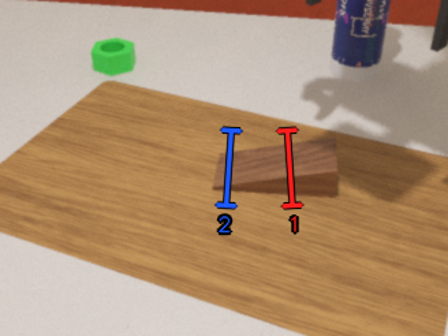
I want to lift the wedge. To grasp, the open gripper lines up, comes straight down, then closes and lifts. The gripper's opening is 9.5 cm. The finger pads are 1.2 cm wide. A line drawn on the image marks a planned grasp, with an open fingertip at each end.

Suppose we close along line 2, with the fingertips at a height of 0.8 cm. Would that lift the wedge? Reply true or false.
false
